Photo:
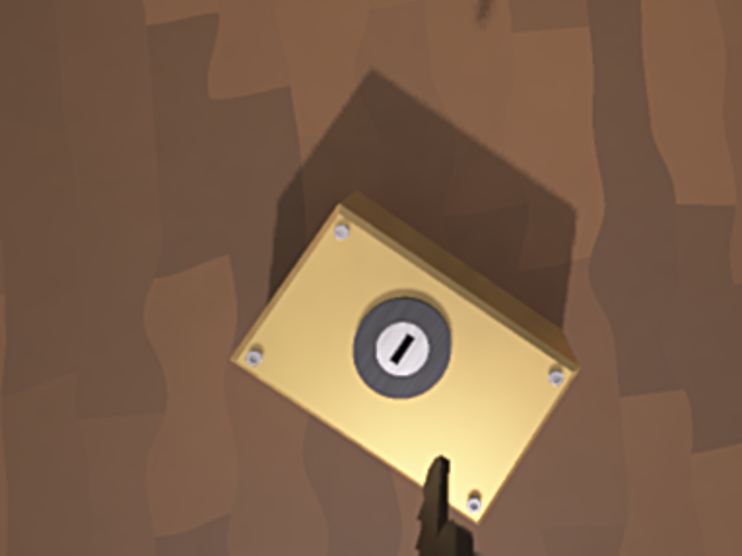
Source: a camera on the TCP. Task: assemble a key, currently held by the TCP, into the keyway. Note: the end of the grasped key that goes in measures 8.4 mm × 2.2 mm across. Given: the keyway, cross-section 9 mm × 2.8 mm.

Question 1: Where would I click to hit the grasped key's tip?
(435, 466)

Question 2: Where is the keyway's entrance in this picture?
(402, 349)

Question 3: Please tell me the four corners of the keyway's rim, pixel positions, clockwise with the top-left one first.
(407, 332), (415, 338), (397, 365), (388, 360)

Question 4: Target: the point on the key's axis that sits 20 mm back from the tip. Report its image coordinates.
(430, 541)

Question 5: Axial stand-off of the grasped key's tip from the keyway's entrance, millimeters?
38.5 mm

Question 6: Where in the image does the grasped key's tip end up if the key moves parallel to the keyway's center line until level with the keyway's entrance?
(441, 376)

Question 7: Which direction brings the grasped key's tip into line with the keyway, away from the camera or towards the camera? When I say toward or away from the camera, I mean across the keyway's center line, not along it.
towards

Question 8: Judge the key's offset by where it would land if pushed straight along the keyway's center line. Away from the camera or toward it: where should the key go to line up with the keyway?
Toward it

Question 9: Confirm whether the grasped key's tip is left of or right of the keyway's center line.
right

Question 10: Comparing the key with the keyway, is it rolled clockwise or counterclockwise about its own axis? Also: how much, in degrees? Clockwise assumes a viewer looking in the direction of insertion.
counterclockwise, 3°
